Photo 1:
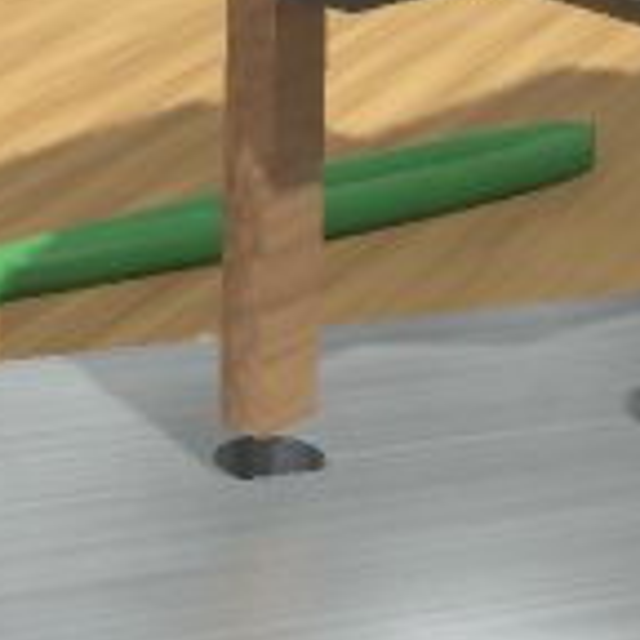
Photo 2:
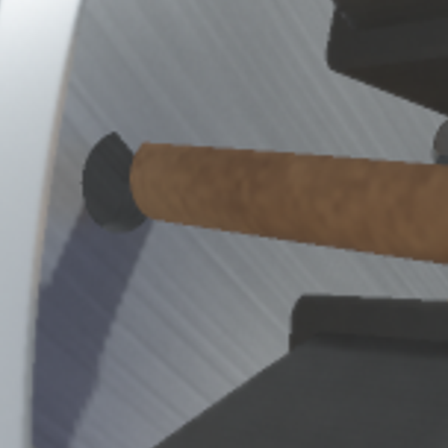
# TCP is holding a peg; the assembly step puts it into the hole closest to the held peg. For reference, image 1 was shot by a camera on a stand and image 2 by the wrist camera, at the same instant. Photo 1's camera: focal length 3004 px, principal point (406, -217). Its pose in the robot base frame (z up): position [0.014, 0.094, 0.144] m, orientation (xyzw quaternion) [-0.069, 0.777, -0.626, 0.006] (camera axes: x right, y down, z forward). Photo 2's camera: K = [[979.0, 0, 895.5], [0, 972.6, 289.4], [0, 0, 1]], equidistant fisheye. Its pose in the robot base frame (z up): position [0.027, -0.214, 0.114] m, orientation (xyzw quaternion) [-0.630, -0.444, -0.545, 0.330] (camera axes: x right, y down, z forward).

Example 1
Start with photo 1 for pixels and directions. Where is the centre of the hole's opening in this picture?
(270, 459)
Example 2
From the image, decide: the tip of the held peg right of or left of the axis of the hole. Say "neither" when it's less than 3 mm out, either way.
neither
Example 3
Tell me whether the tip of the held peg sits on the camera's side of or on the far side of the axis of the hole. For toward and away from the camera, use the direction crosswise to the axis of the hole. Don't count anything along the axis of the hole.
camera's side
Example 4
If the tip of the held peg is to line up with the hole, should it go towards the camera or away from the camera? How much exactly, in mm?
away, 2.3 mm
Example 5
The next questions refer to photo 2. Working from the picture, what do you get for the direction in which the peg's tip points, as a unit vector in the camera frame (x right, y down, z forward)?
[-0.97, -0.13, 0.19]
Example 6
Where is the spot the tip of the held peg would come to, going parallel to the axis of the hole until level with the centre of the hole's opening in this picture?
(138, 175)
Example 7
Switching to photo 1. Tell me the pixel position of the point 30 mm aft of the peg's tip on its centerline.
(276, 96)
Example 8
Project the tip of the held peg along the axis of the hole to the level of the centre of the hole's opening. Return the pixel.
(265, 470)
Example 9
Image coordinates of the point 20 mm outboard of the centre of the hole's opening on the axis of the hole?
(285, 253)
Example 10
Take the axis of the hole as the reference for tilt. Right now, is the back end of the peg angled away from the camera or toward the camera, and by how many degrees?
Away from the camera, 2 degrees
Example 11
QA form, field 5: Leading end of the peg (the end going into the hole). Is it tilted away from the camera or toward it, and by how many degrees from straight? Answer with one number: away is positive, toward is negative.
-2°
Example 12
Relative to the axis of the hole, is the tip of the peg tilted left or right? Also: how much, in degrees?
right, 3°
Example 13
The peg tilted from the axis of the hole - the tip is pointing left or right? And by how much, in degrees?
right, 3°
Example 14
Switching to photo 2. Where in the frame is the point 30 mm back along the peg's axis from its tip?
(371, 197)
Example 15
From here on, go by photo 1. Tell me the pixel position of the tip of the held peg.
(269, 417)
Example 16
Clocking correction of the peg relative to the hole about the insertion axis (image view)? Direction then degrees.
CW 30 deg
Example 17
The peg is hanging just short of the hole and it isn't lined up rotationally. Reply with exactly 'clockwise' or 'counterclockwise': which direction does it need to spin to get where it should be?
clockwise
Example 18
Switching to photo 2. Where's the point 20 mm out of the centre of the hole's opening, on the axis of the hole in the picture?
(238, 182)
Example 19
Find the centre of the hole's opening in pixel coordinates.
(121, 182)
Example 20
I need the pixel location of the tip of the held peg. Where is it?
(165, 175)
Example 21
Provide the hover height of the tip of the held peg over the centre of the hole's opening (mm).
5.1 mm
